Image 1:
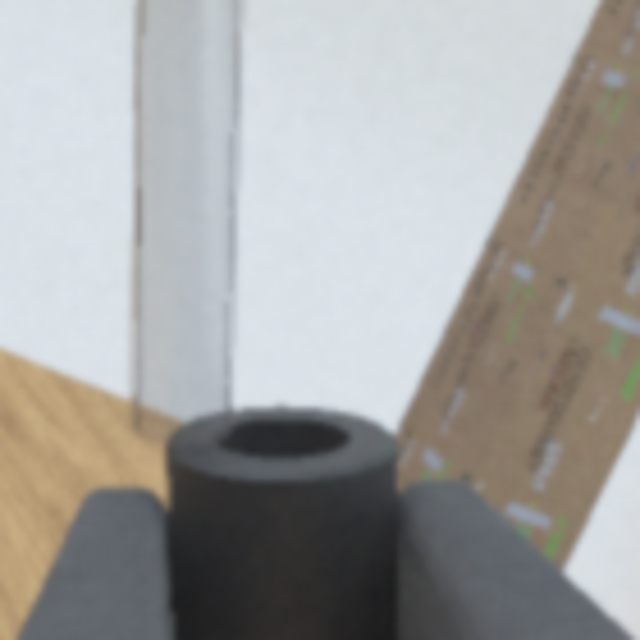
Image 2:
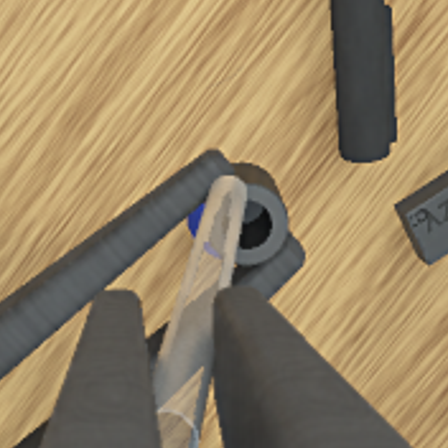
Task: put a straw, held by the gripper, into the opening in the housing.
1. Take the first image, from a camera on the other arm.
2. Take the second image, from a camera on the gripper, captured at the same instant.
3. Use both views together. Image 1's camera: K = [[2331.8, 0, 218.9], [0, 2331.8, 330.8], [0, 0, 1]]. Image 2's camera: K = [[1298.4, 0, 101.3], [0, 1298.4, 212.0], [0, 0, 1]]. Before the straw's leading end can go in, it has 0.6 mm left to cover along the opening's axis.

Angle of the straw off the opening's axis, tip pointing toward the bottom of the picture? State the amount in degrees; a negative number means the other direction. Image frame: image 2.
-6
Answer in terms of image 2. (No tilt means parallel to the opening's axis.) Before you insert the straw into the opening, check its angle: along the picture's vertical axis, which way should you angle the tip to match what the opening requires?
Down
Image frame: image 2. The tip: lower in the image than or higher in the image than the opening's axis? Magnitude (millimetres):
5.9 mm higher
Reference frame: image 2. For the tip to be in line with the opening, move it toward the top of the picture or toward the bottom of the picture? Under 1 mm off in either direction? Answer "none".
Down
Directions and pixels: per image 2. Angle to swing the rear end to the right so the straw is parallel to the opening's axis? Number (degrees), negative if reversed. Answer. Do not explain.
+4
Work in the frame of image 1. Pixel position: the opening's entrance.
[282, 437]
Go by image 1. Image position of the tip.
[180, 425]
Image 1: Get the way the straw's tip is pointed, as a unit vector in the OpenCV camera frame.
[-0.02, 0.92, 0.38]
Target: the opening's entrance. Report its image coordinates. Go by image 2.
[247, 224]
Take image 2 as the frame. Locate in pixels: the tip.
[228, 193]
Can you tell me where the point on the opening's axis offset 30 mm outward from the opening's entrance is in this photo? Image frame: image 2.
[253, 254]
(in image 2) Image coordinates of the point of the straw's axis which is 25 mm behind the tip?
[219, 230]
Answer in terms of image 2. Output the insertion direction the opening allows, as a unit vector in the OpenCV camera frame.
[0.08, -0.16, 0.98]
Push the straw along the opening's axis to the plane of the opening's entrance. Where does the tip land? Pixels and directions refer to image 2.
[228, 193]
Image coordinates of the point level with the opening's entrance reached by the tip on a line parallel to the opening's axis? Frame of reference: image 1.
[181, 433]
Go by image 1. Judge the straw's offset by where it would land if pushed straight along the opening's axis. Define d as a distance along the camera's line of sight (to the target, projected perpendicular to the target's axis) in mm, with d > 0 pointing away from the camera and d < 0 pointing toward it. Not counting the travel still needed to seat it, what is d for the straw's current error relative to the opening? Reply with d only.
1.1
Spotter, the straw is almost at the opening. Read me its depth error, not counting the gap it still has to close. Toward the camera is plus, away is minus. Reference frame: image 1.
-1.1 mm
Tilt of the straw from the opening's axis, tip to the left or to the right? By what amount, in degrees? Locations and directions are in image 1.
2 deg left
